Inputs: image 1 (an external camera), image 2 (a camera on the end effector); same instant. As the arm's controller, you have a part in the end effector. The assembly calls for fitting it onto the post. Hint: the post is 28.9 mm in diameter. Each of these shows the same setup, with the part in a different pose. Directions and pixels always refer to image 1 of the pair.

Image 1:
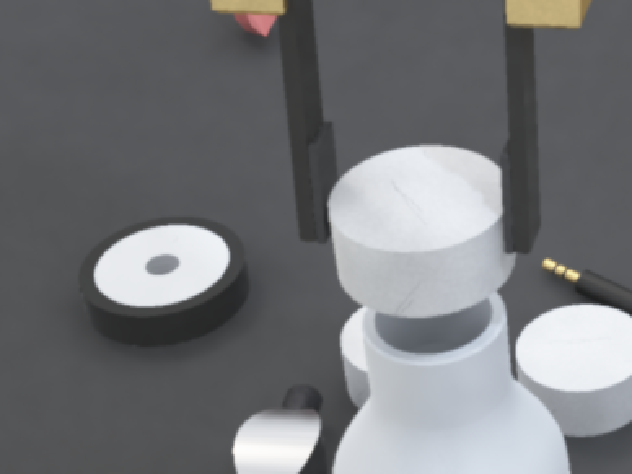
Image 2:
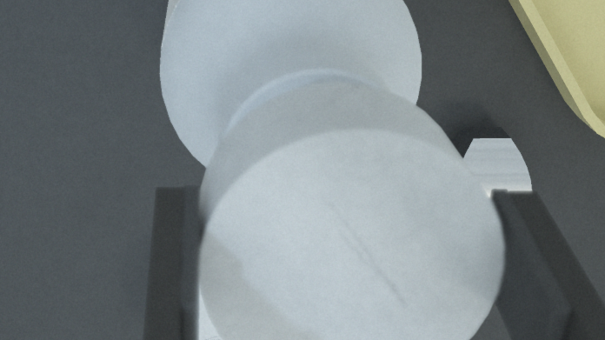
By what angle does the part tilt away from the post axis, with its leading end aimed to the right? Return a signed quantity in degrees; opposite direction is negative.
0

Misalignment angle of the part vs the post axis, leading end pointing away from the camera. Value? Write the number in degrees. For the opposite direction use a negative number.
0

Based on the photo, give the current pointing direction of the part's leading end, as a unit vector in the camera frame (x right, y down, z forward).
[-0.01, 0.82, 0.57]

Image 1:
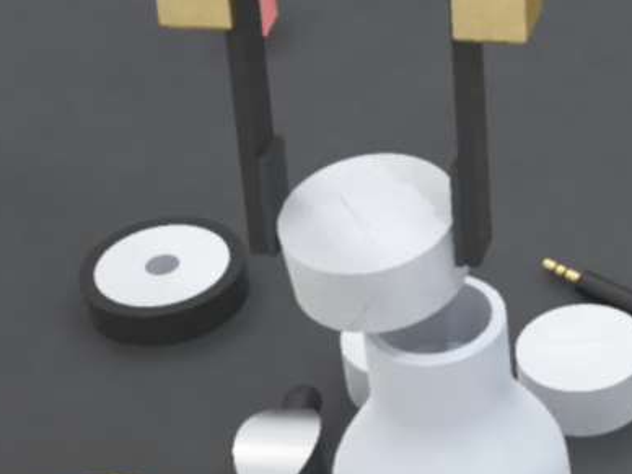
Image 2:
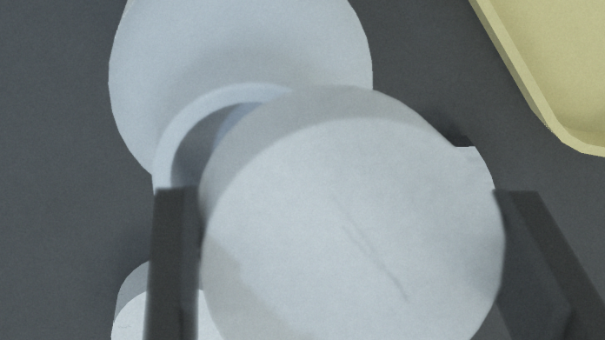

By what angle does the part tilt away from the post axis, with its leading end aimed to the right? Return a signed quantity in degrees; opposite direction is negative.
4

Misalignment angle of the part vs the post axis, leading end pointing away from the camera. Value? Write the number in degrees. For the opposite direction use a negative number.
4

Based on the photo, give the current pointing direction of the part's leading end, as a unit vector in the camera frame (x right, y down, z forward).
[0.05, 0.76, 0.64]

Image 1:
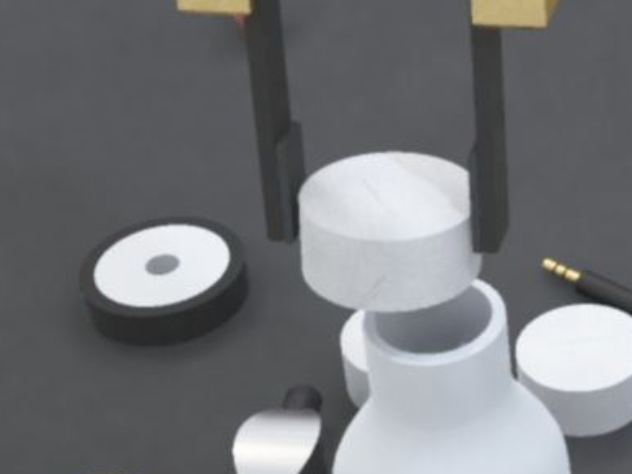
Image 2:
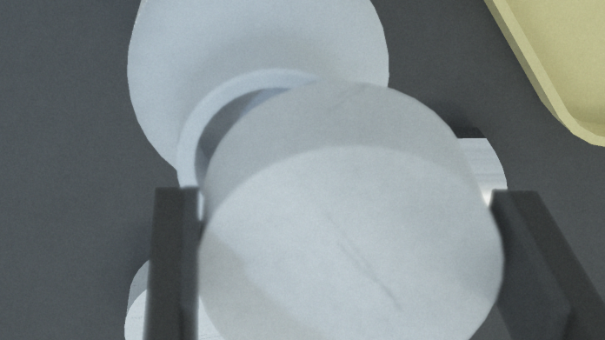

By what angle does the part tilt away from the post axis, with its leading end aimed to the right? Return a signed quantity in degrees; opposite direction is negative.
-5

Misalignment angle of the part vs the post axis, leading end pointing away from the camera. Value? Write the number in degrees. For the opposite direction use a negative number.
-6

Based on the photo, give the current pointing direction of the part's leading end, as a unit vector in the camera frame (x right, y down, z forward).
[-0.07, 0.88, 0.47]

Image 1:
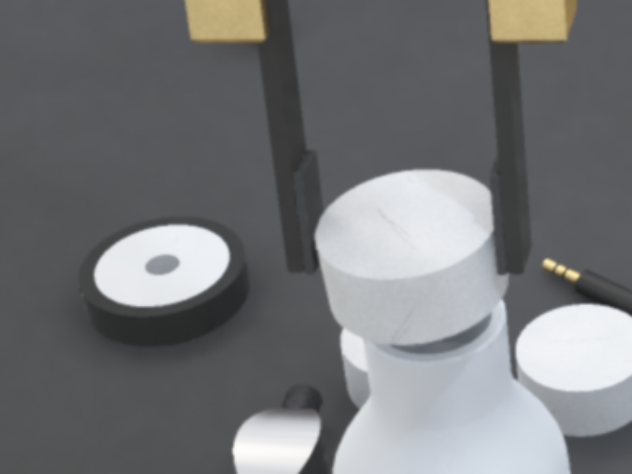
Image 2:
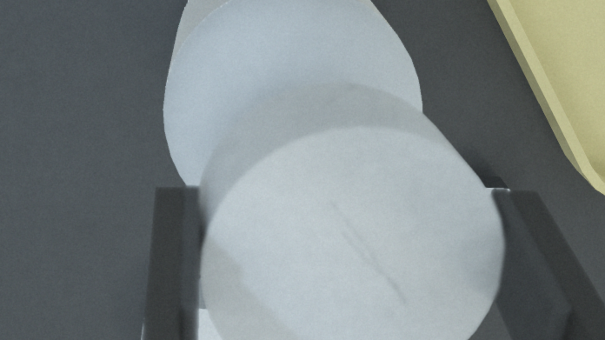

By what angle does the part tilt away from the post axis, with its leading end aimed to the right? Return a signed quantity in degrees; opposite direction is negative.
3

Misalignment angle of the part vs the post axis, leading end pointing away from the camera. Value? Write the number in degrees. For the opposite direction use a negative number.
-1

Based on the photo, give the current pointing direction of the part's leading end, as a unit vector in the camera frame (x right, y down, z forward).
[0.05, 0.82, 0.56]

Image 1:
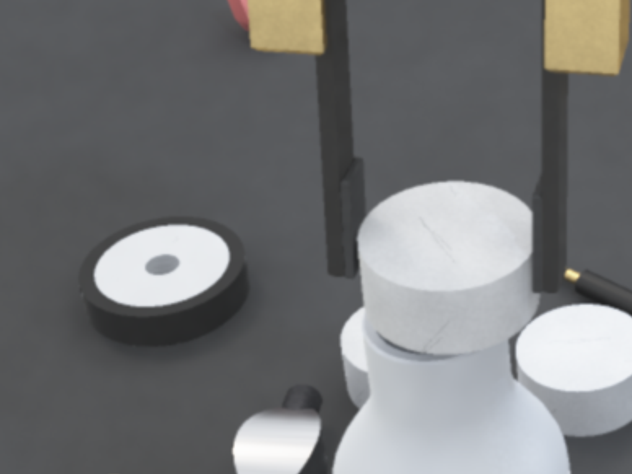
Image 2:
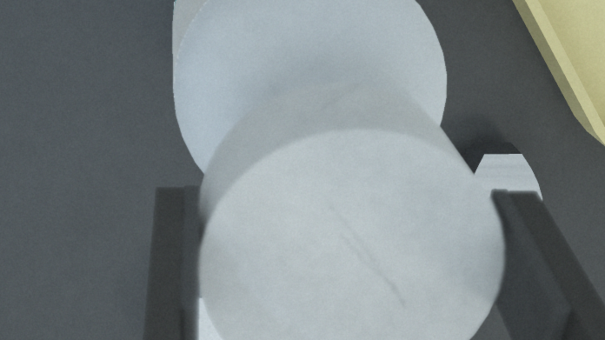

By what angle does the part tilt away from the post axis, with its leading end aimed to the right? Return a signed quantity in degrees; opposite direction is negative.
-2

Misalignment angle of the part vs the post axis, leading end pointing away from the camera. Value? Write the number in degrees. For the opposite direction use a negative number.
1

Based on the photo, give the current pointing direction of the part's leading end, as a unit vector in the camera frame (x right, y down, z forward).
[-0.04, 0.82, 0.57]
